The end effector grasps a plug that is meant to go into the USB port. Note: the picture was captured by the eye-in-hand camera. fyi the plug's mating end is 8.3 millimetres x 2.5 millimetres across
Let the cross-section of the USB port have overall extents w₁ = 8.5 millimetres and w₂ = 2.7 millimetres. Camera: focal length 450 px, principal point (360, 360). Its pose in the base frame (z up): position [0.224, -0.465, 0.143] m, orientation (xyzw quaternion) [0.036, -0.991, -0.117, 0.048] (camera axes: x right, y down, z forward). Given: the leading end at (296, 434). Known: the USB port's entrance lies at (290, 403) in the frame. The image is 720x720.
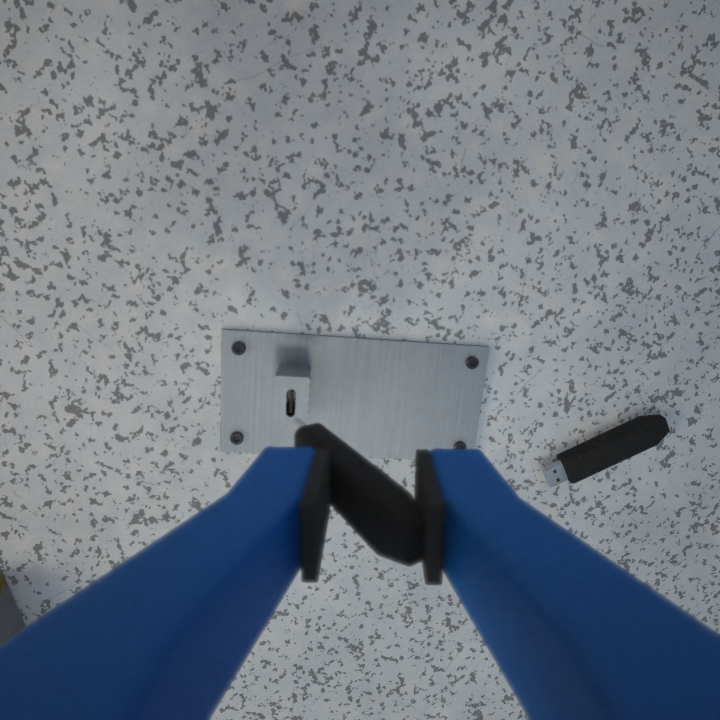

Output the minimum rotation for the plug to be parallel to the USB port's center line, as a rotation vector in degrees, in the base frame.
[-1, 26, 0]
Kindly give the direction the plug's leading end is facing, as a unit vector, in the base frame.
[0.44, 0.02, -0.90]
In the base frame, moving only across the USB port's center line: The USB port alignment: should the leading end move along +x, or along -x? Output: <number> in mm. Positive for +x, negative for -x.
2.9
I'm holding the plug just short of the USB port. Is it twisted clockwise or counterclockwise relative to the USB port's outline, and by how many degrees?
Counterclockwise, 5 degrees.
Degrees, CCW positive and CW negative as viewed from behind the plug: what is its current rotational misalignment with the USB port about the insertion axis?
5°
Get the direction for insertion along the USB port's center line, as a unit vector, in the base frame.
[0.00, 0.00, -1.00]
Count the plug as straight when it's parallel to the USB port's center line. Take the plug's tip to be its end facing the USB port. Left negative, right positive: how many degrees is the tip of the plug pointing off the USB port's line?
-26°
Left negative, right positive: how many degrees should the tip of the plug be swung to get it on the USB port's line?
26°
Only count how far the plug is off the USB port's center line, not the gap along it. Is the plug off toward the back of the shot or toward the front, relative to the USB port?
Toward the front
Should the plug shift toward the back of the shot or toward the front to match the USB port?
Toward the back
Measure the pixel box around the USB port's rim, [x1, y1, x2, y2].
[285, 389, 296, 416]
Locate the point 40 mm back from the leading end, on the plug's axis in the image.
(396, 525)
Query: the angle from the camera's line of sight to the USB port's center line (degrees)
19 deg
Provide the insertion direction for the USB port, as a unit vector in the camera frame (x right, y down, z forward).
[-0.09, -0.24, 0.97]
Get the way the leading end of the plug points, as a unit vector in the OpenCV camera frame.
[-0.51, -0.22, 0.83]
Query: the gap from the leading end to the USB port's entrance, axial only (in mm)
27.9 mm
